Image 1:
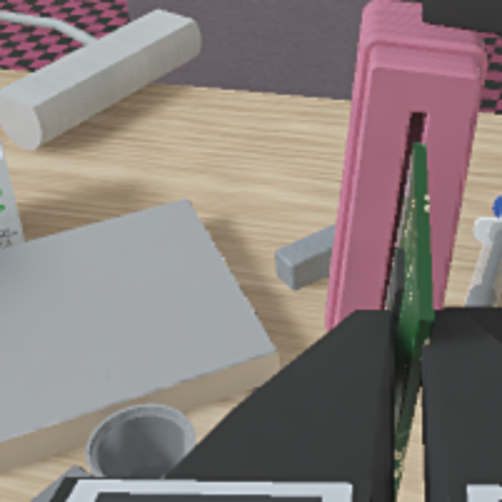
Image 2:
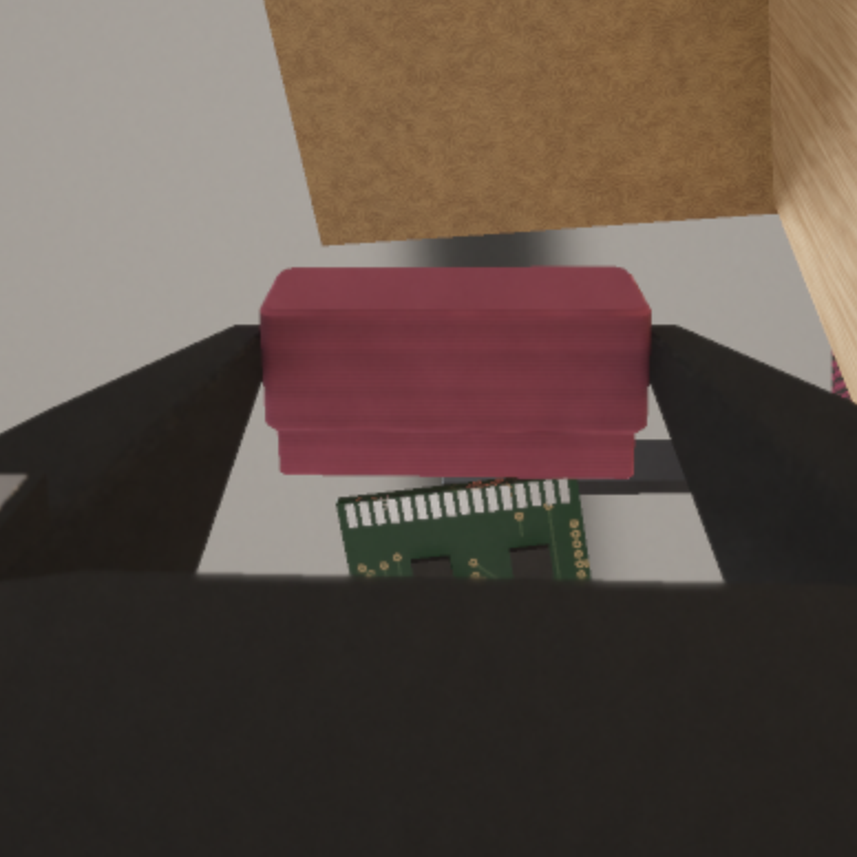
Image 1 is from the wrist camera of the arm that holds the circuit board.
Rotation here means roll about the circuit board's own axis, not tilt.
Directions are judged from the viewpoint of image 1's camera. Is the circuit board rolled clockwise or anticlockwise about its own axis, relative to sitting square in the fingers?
clockwise
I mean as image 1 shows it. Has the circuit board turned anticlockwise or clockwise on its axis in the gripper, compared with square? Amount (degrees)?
clockwise, 8.6°
